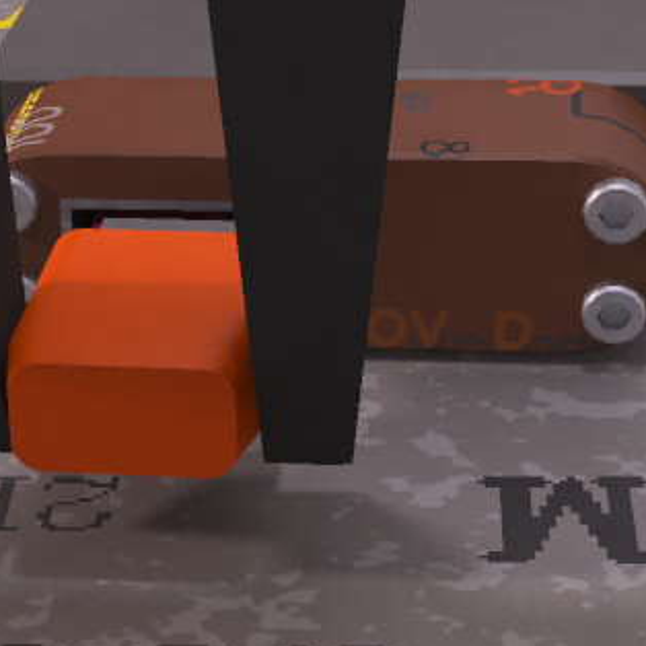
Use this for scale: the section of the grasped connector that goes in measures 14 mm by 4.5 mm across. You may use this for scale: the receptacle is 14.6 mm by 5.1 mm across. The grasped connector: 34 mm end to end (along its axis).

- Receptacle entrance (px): [152, 236]
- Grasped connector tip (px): [186, 242]
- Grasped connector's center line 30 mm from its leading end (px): [130, 397]
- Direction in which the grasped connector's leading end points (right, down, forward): [0.15, -0.42, 0.89]
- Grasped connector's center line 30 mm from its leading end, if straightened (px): [130, 397]
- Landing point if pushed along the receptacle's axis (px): [197, 212]
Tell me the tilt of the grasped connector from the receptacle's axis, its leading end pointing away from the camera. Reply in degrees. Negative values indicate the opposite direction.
0
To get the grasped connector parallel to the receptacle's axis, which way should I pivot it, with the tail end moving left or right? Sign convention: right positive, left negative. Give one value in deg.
0
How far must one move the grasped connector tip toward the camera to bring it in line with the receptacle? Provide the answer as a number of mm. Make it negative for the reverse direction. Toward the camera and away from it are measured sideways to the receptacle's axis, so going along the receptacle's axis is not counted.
-3.7
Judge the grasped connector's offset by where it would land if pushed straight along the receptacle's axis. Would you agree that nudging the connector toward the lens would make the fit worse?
Yes
